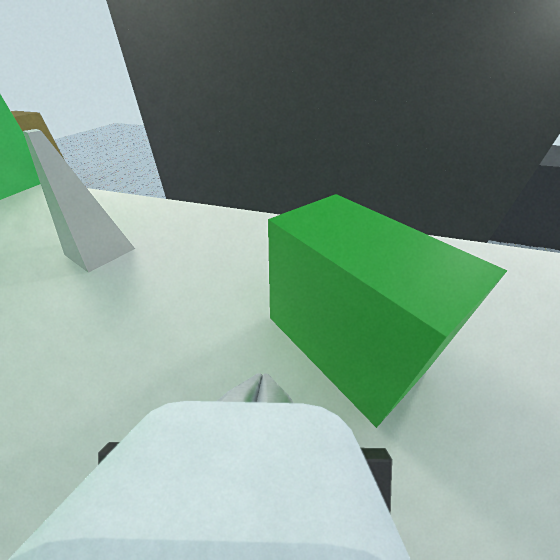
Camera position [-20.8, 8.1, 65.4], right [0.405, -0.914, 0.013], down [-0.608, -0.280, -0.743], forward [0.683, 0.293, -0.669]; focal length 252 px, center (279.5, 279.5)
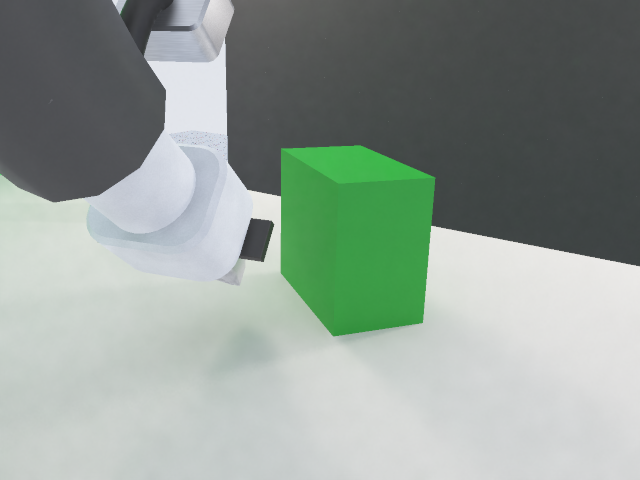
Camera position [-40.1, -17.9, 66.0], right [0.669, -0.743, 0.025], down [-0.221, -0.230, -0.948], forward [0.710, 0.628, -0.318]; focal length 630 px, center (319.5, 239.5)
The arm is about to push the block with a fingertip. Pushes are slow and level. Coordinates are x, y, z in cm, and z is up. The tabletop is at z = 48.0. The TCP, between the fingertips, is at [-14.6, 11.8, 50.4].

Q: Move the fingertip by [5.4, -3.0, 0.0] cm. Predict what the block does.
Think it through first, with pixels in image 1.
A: The push goes from [262, 384] to [333, 334].
In image 1, it goes mostly right.
The center of mass is at [354, 301]. Projected to the push's height, it's at [347, 323].
The push's line passes through the center of mass.
Pushing right, through the center of mass, slides it with almost no turn.
Answer: It slides along with almost no turn.

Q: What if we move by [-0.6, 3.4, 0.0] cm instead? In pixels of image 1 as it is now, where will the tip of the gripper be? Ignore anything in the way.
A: [210, 371]

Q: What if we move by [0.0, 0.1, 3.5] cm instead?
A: [258, 352]
